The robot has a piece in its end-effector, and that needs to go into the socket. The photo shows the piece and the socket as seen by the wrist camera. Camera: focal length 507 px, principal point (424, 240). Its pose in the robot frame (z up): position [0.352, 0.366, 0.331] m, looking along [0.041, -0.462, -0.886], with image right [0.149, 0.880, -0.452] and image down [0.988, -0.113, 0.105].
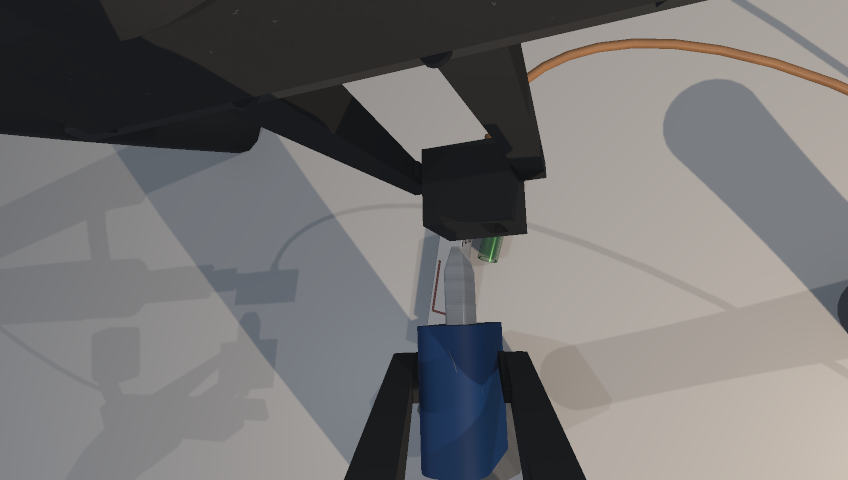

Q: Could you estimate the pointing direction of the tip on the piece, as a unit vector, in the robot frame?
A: [-0.98, 0.02, -0.22]

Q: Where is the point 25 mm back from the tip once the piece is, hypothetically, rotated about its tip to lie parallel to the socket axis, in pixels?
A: (462, 334)

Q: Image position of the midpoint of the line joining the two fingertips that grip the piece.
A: (460, 357)

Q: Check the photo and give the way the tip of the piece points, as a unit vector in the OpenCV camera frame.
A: [-0.03, -0.99, 0.15]

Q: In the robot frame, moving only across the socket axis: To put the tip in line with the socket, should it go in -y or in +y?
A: +y

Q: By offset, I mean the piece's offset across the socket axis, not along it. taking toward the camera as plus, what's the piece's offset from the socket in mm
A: +3 mm

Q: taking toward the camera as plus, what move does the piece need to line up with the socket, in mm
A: -3 mm

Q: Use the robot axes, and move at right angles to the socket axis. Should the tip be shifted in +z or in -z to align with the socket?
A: -z

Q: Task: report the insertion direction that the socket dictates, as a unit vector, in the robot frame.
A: [-0.96, 0.00, -0.27]

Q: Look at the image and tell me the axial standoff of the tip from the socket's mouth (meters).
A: 0.006 m

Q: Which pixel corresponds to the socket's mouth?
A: (495, 228)
